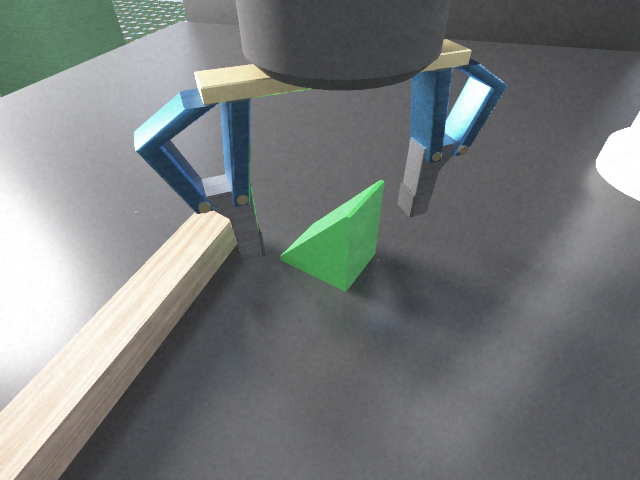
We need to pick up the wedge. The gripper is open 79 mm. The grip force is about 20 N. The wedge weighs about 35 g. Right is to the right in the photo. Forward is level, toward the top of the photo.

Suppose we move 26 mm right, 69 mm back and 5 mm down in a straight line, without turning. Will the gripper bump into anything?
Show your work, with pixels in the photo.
Path of the gripper's tip: [336, 227] to [407, 353]
Height above the table: 24 mm to 19 mm
Nothing is in the way.
Answer: No
